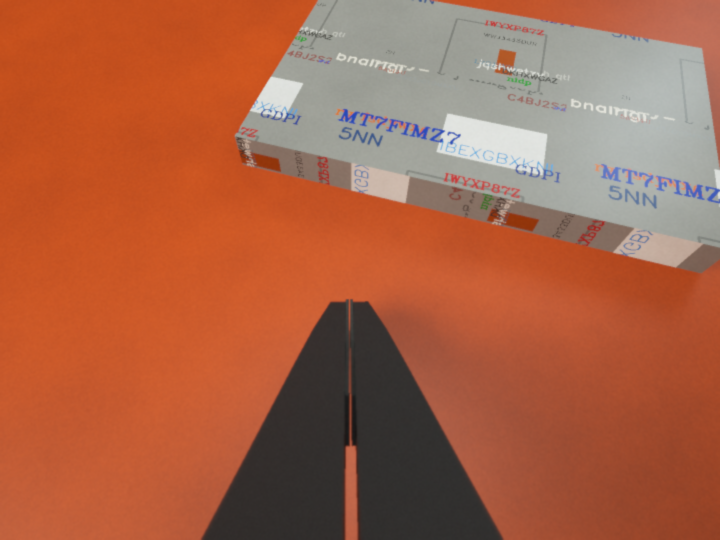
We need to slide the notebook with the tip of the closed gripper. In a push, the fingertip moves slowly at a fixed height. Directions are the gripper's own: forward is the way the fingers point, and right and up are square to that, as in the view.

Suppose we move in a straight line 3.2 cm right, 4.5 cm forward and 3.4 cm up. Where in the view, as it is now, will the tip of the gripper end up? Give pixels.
(454, 148)

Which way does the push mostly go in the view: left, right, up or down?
up

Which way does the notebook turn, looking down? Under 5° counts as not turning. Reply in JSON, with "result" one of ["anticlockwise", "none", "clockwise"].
{"result": "none"}
